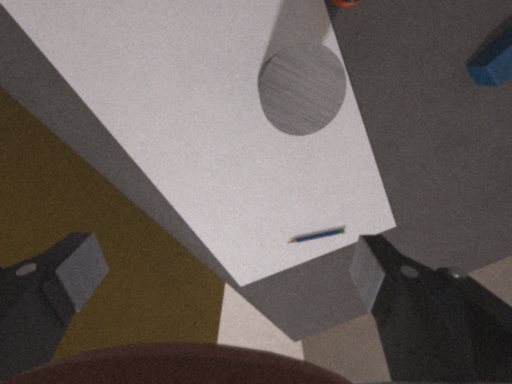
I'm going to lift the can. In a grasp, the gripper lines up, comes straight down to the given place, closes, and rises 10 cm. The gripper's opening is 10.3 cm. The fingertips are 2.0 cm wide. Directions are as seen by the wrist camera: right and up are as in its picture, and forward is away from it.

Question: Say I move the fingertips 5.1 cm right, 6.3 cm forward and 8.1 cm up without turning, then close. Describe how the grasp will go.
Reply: It's held firmly, and lifts cleanly.

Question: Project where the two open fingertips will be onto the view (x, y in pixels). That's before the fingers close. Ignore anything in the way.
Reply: [238, 109] and [389, 111]

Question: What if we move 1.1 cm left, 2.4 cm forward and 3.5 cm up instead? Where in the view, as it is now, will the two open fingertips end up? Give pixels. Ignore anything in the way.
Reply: [112, 170] and [312, 172]

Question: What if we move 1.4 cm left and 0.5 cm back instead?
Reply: [58, 255] and [324, 257]

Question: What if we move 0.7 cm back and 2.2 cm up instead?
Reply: [90, 199] and [361, 201]
